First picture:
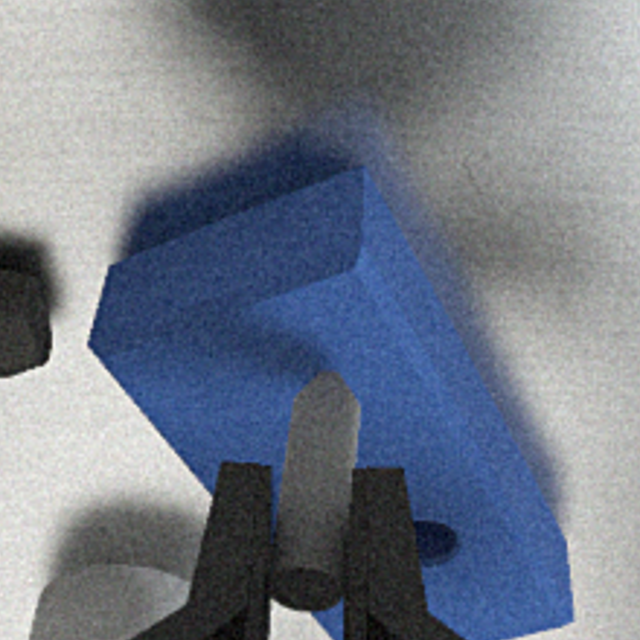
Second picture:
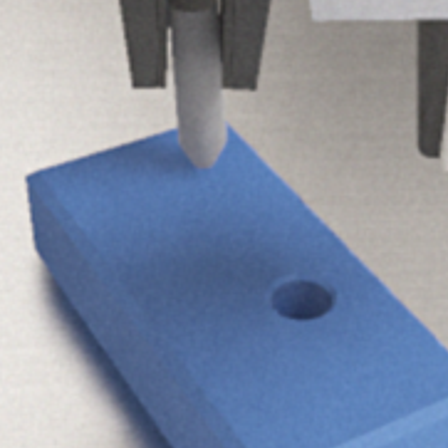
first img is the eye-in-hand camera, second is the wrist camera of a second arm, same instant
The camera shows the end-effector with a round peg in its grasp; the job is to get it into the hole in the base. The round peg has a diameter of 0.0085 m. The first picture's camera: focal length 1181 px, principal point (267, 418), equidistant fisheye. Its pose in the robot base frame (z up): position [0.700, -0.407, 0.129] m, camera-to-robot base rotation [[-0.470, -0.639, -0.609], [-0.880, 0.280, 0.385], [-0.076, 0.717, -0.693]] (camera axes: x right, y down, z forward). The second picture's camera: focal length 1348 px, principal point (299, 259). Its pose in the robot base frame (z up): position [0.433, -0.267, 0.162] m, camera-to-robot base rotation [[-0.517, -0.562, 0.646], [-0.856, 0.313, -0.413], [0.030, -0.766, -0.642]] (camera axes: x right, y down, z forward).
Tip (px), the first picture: (329, 380)
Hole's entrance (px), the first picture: (424, 544)
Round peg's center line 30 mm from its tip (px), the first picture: (307, 568)
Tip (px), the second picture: (204, 162)
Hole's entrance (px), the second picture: (301, 296)
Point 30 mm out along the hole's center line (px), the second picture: (307, 142)
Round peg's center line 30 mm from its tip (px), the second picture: (193, 15)
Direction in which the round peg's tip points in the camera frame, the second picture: [0.01, 0.76, 0.65]
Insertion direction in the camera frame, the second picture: [-0.03, 0.77, 0.64]
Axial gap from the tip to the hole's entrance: 1.4 mm
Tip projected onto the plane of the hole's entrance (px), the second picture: (204, 169)
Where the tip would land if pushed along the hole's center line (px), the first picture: (330, 372)
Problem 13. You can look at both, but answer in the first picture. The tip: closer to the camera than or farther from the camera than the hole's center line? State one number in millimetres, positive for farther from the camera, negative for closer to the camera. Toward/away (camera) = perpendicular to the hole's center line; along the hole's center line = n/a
-35.5
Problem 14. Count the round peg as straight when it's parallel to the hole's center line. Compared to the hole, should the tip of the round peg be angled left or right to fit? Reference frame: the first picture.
Left.
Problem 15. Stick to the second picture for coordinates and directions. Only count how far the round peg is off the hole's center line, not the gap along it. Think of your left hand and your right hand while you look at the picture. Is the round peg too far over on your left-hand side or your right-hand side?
It's too far over on the left-hand side.
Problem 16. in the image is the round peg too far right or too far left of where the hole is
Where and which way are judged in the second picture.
too far left
